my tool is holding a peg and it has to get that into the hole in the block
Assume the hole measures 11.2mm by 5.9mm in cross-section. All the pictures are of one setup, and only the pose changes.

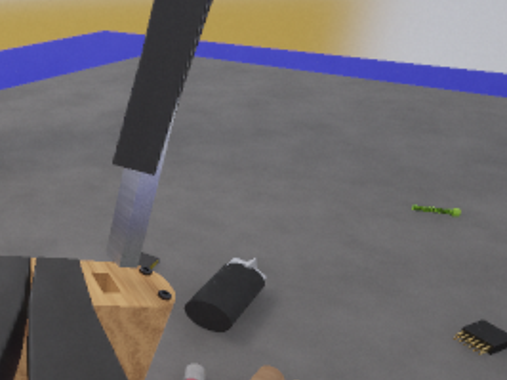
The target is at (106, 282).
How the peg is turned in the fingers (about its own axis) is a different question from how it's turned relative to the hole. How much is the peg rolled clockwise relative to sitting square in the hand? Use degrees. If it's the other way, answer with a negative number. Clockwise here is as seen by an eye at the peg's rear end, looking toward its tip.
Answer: -30.4

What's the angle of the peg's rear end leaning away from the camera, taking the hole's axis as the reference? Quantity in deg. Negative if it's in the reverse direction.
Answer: 5.9

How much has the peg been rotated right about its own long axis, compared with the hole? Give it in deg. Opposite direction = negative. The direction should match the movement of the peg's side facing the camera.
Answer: -0.6
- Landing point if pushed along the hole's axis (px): (114, 279)
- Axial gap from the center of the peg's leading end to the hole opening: 7 mm

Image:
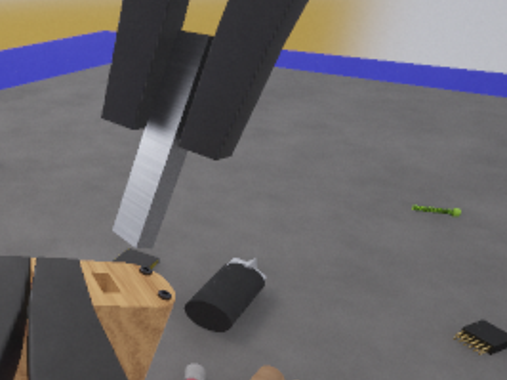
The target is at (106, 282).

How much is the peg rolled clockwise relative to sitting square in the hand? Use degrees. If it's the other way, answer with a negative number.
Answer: 25.1

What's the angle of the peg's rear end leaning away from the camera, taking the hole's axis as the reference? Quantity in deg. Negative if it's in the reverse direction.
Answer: 5.2

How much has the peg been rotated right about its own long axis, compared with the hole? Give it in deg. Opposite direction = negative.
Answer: 12.1
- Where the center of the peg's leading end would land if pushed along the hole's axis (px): (113, 297)
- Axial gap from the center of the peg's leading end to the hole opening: 19 mm

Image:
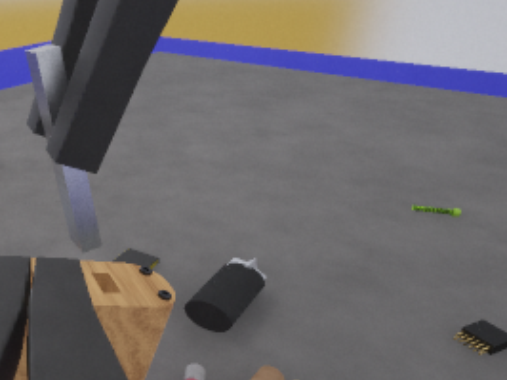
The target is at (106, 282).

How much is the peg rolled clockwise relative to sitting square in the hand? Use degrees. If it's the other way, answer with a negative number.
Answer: -2.6

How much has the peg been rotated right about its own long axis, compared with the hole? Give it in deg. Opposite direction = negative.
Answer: 1.1
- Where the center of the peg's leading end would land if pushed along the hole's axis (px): (75, 281)
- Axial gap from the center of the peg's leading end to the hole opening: 13 mm

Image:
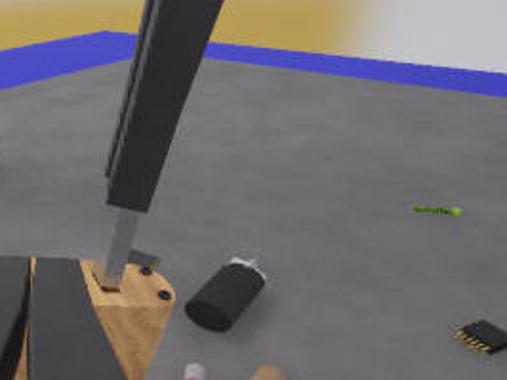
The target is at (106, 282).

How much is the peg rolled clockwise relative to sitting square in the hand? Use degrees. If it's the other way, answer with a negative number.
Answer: -14.2

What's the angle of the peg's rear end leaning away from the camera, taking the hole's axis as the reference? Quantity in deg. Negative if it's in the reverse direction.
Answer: 2.8

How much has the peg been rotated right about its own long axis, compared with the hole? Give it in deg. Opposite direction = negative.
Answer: -5.8
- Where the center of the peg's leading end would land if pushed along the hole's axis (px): (104, 280)
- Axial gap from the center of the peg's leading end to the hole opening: 1 mm

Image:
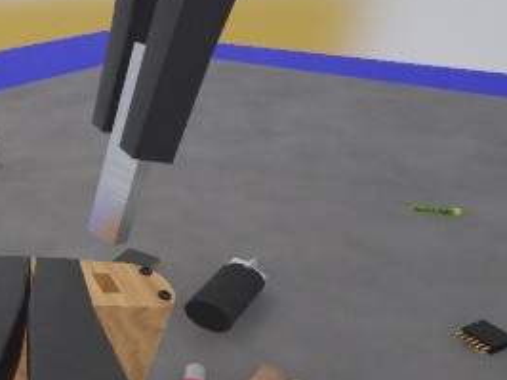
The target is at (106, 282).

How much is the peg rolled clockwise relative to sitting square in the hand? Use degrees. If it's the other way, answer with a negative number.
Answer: -25.0

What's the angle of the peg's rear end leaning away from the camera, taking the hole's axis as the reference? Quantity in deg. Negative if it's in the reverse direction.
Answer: 0.1

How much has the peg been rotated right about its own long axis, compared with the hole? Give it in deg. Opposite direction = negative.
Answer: 25.0
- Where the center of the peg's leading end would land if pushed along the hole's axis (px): (95, 275)
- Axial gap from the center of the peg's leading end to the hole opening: 14 mm

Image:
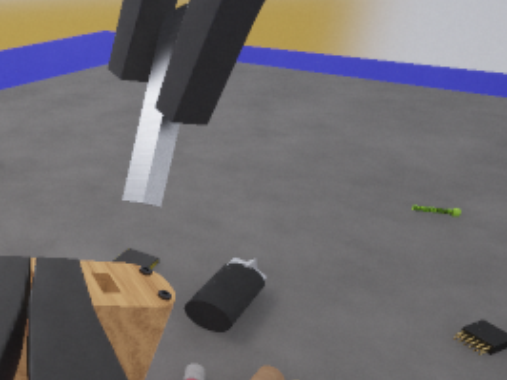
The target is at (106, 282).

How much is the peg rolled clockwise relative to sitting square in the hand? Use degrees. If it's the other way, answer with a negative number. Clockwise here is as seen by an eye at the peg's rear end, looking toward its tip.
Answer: 6.8

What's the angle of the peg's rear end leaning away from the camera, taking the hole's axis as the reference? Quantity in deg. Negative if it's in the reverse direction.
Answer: 21.5

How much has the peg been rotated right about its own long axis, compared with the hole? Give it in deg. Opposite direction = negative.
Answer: 2.1
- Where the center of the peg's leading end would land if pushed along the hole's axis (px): (115, 283)
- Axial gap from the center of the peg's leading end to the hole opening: 26 mm

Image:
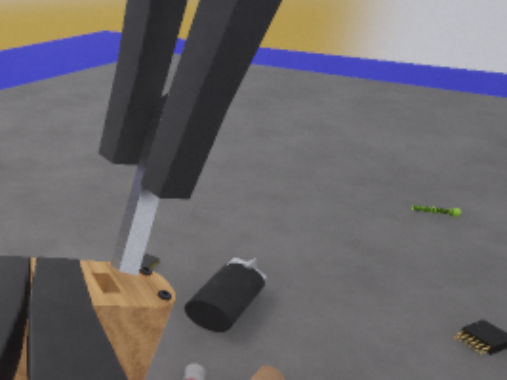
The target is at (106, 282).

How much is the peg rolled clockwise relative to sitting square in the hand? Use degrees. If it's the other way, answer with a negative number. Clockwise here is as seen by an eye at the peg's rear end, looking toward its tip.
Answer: 23.9

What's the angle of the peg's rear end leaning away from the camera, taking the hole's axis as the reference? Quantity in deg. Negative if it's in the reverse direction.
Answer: 21.9

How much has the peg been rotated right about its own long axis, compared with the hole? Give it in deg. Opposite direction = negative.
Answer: -12.9
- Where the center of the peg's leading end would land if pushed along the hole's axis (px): (119, 281)
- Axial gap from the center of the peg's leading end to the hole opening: 4 mm

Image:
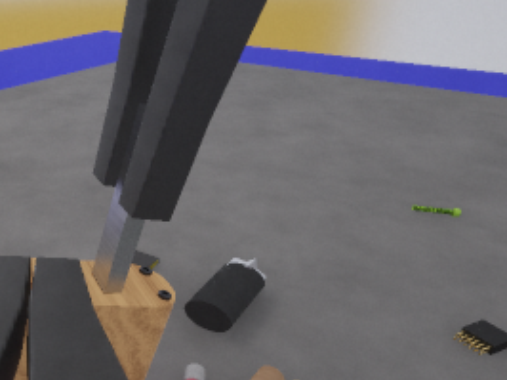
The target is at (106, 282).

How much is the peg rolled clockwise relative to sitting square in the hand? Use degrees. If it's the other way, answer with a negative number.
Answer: 0.0

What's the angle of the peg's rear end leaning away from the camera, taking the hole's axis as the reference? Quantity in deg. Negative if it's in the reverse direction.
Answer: 0.0

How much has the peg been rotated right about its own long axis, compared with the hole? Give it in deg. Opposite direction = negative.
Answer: 0.0
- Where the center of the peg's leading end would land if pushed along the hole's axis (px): (106, 282)
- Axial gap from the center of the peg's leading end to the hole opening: 0 mm
